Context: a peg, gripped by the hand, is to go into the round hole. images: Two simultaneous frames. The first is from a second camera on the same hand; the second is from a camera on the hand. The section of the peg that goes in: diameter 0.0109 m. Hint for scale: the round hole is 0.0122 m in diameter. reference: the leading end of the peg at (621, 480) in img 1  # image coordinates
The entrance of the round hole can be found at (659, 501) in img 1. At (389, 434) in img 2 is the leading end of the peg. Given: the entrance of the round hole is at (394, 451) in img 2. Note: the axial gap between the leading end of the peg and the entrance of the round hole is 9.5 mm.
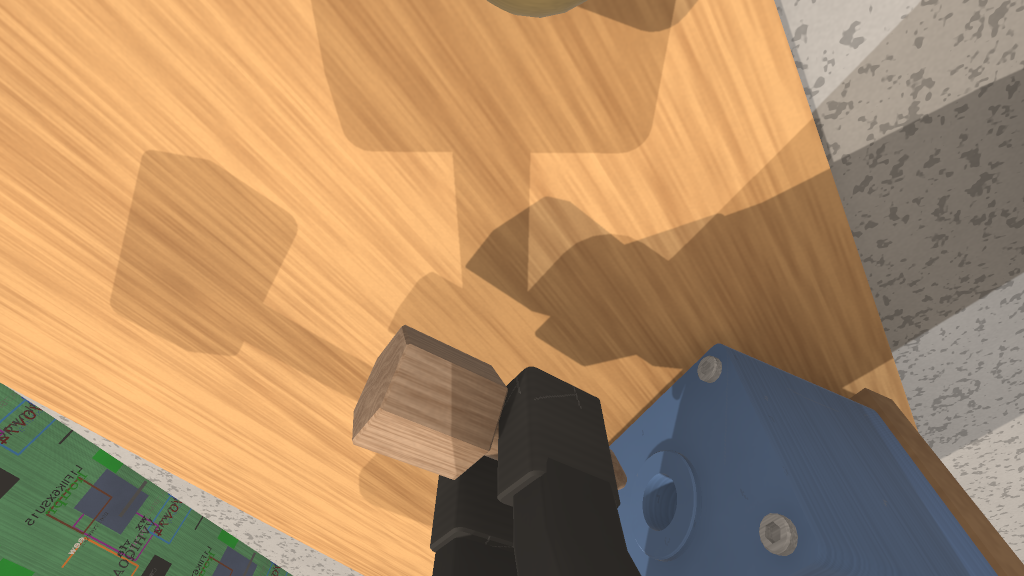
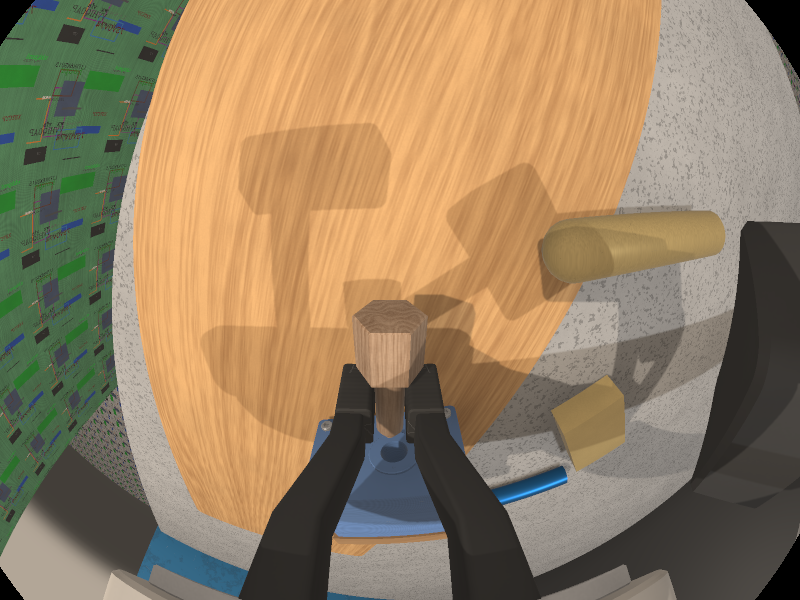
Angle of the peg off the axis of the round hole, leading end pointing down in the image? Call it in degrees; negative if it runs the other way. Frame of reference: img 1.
3

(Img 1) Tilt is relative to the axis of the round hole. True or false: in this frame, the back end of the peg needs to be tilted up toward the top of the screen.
False

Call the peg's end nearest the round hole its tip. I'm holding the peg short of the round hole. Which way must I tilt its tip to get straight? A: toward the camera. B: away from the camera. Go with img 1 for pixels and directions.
A

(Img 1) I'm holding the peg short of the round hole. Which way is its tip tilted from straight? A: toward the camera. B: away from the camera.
B

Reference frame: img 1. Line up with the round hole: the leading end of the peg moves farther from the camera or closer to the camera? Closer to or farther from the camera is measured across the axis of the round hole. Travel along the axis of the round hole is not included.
Closer
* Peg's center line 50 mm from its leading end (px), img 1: (425, 399)
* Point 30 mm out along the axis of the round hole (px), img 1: (540, 462)
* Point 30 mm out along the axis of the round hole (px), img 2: (380, 405)
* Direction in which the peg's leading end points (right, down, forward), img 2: [0.00, 0.87, 0.49]
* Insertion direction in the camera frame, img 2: [0.17, 0.89, 0.43]
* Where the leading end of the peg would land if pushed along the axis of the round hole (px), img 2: (393, 447)
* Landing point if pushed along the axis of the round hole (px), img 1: (656, 492)
